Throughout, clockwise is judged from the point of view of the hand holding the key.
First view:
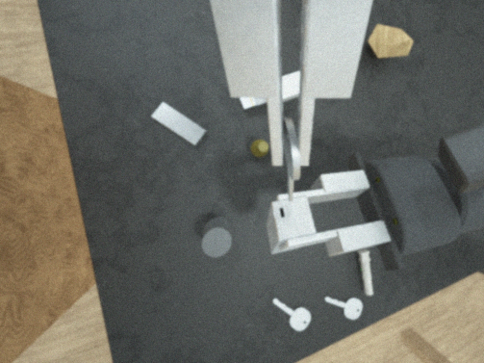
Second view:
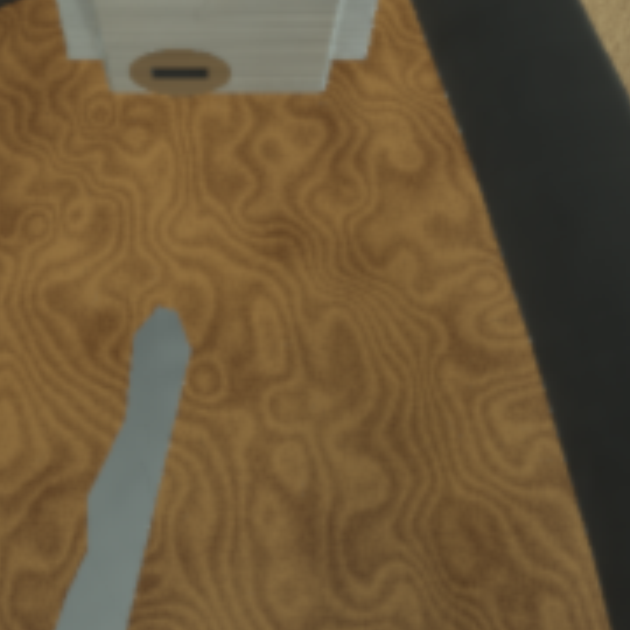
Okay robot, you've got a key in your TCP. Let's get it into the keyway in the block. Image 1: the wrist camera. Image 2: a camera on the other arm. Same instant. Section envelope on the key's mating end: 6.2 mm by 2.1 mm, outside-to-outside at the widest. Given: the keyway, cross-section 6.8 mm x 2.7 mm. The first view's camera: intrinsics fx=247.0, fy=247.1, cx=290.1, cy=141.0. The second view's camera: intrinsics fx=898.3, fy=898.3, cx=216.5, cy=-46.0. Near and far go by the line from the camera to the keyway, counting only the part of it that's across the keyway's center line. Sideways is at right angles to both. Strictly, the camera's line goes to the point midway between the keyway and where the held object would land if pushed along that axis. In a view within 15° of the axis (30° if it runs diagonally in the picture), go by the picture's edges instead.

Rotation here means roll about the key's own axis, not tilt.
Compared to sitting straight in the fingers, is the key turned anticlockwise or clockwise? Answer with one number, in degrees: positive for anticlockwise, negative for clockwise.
11
